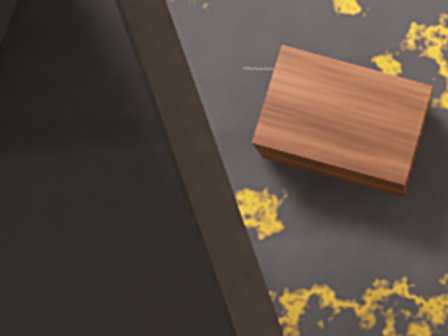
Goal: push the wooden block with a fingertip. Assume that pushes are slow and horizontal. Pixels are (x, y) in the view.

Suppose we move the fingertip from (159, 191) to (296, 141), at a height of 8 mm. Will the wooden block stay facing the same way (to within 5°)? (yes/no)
yes
